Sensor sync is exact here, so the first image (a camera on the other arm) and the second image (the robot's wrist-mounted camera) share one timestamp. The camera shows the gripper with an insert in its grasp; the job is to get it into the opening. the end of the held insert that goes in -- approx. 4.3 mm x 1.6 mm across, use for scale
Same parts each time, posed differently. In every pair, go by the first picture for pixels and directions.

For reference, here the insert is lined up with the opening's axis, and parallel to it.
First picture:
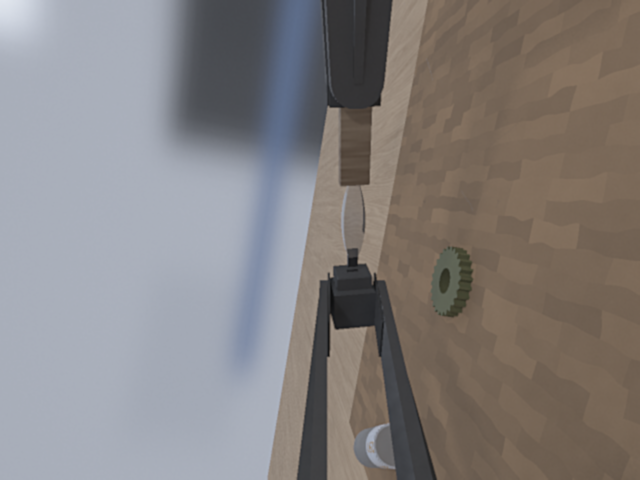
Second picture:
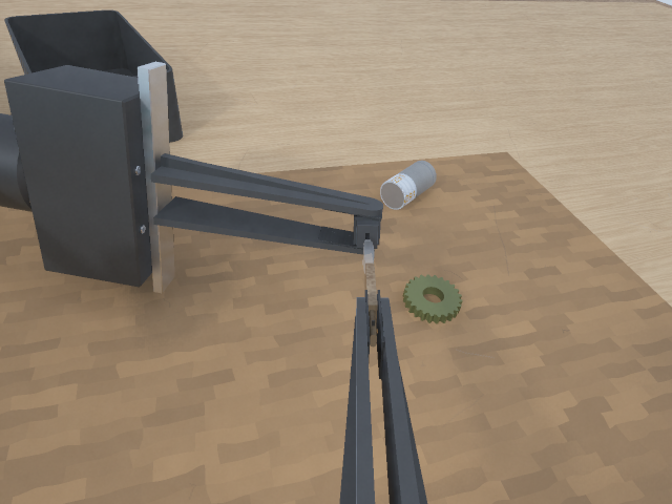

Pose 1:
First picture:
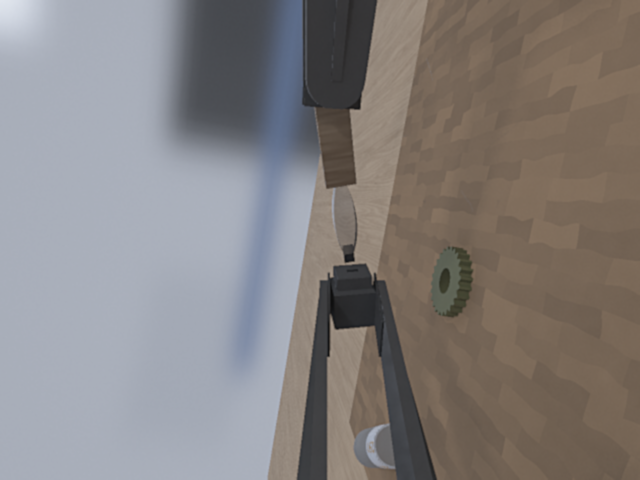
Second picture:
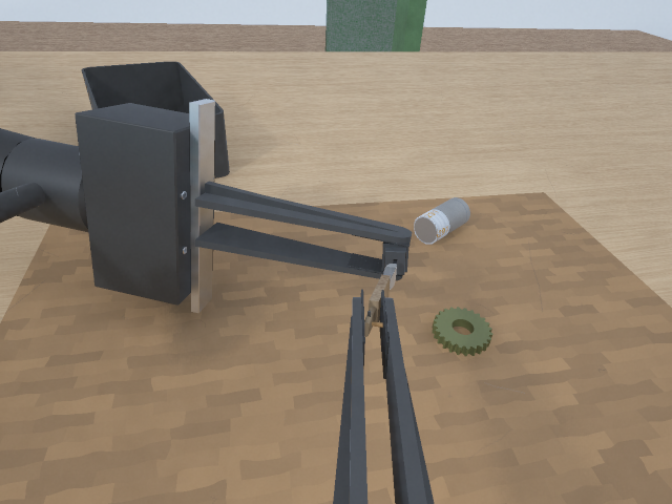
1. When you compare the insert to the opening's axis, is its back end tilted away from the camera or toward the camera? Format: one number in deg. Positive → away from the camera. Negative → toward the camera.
-9
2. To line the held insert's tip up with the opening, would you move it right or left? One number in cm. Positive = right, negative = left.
0.12
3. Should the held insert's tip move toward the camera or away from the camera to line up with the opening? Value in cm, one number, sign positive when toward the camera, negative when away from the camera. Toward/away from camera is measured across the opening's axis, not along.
-0.03
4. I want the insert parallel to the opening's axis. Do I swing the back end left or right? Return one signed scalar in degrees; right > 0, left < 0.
6
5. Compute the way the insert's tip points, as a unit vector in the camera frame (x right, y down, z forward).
[0.12, 0.81, 0.58]

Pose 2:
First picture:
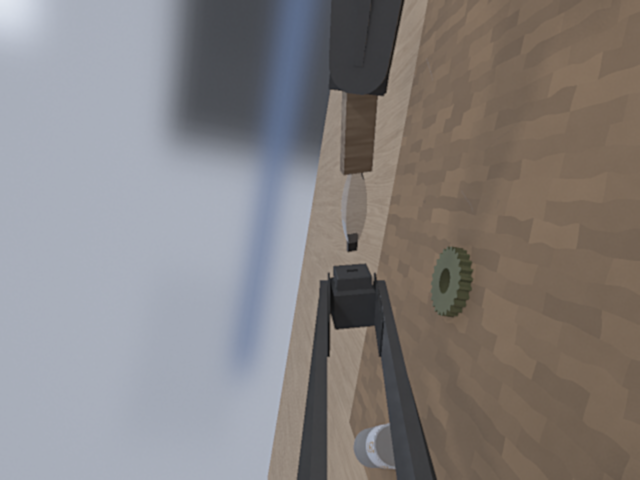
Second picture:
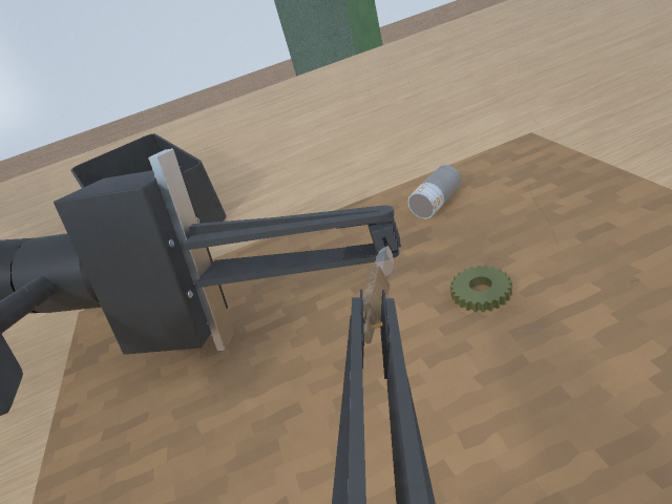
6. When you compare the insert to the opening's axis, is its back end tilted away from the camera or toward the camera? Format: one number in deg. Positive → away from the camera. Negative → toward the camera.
-8
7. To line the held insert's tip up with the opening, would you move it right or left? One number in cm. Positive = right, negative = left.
0.04
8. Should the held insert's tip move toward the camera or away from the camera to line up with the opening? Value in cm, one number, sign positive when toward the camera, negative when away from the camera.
0.18
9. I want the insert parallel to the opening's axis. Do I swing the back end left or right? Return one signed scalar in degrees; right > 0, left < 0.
-2
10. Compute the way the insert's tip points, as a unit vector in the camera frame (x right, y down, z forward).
[-0.01, 0.82, 0.58]

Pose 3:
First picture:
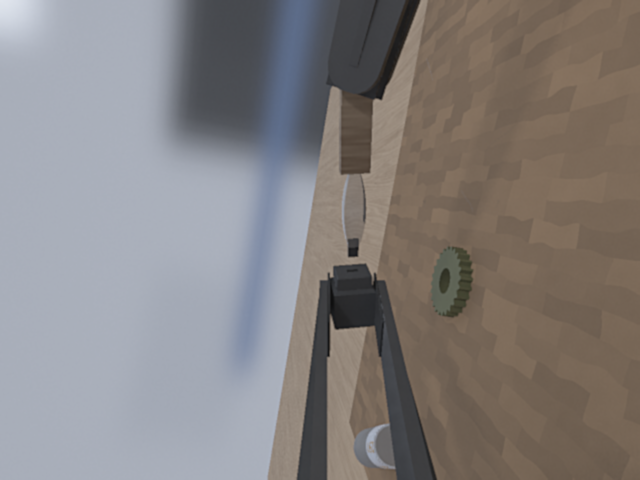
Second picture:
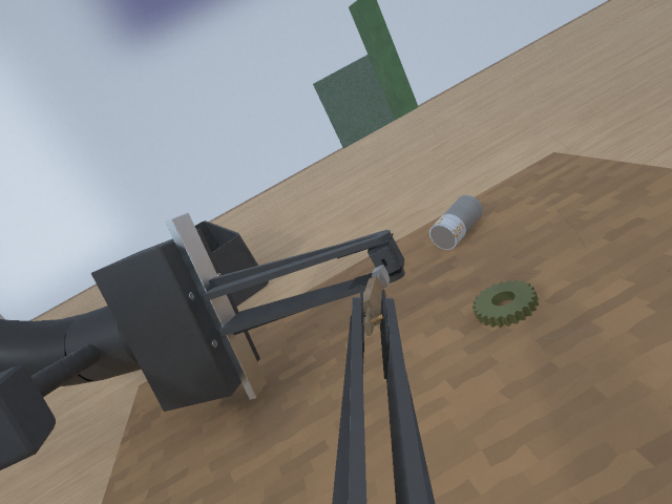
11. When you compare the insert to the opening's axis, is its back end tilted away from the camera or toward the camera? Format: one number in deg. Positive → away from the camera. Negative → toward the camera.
0
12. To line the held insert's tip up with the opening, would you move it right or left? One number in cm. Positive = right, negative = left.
-0.01
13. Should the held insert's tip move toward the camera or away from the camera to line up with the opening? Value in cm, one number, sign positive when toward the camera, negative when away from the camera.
0.01
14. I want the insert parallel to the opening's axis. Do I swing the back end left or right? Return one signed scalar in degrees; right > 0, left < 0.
0
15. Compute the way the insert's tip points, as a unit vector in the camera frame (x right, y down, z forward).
[0.01, 0.89, 0.45]

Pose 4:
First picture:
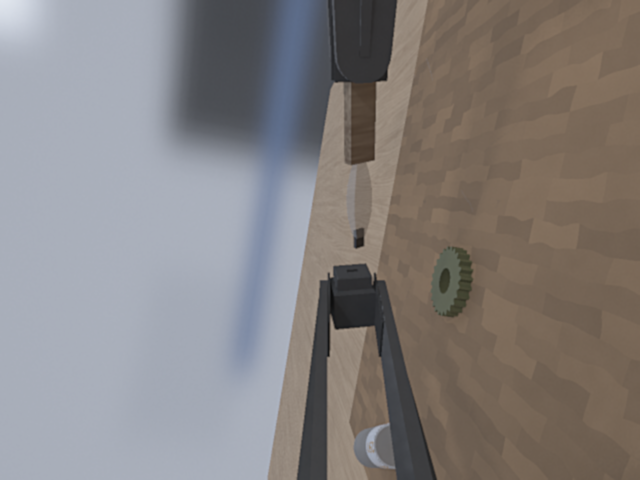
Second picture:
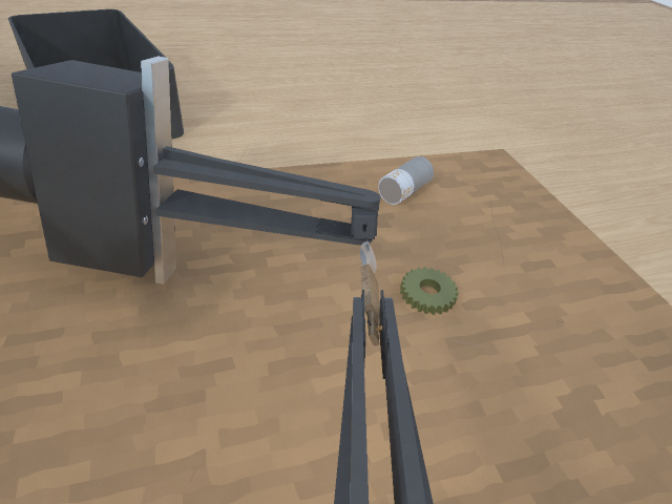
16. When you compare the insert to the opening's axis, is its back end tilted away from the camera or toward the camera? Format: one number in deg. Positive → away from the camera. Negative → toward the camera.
0
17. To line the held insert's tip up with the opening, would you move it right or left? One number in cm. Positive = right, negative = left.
-0.25
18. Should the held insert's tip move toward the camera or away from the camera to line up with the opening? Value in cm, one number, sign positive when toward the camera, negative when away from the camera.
0.16
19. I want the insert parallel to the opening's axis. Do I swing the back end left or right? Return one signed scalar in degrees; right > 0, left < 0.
1
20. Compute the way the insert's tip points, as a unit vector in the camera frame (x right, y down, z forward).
[0.03, 0.89, 0.45]
